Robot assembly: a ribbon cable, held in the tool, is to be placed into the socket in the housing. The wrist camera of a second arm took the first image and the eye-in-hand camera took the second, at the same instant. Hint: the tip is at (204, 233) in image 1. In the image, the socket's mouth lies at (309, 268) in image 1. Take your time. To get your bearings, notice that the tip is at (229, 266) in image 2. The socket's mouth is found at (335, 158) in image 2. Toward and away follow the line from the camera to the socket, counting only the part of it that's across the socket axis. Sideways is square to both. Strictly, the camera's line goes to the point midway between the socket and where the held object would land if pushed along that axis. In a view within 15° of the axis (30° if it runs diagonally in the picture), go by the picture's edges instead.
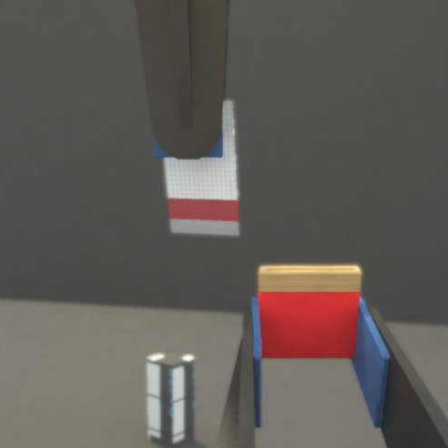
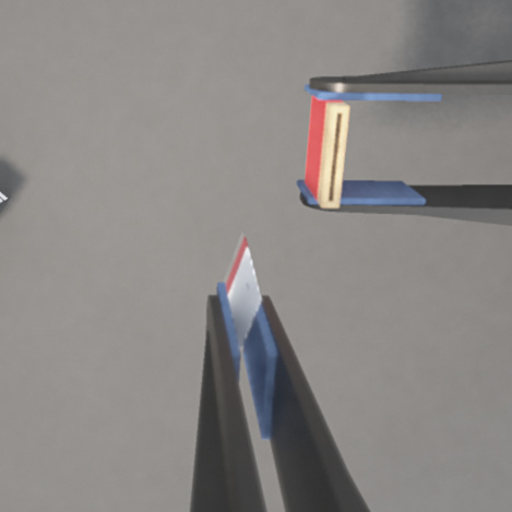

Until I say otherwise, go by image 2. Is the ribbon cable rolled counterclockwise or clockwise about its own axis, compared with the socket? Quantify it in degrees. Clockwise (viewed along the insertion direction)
17° clockwise

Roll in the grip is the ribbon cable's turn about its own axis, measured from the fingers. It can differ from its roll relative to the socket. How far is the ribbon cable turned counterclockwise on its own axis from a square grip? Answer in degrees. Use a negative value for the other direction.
-17

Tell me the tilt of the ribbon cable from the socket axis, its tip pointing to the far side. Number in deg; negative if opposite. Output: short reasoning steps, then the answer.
Tip at (229, 266)
30 mm back along its center line: (240, 329)
If it were straight, that would be at (239, 324)
The difference has a component of 5.9 px to the far side
At about 4.43 px/mm, that's 5.9 / 4.43 = 1.3 mm
Its rear end leans asin(1.3 / 30) = 2° that way, so its tip points to the near side
So: -2

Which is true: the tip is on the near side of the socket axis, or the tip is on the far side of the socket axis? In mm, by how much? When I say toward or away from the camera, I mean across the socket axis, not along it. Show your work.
Image 2: tip at (229, 266), socket at (335, 158)
Image 1: tip at (204, 233), socket at (309, 268)
Let g be the gap along the axis, d the offset away from image 2's camera, and s the offset to the right in image 2
s ≈ -33.0 mm
In image 2 it looks 1.9 mm out along the axis: 0.32 g + 0.89 d + 0.33 s = 1.9
In image 1 it looks 8.5 mm out along the axis: 0.94 g - 0.19 d - 0.29 s = 8.5
Solving: g = 1.6 mm, d = 13.8 mm
So: 13.8 mm to the far side

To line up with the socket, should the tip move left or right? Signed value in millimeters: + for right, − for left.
33.0

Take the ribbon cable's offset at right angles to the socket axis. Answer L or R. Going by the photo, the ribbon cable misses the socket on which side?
L
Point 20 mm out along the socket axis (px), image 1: (313, 186)
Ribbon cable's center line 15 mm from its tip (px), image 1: (200, 180)
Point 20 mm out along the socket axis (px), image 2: (357, 181)
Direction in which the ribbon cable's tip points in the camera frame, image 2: [0.02, -0.41, 0.91]
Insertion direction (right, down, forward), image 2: [0.03, -0.36, 0.93]
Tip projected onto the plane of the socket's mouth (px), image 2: (229, 263)
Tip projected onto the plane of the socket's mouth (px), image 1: (204, 239)

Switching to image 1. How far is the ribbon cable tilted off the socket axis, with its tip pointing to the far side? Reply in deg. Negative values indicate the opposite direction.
1
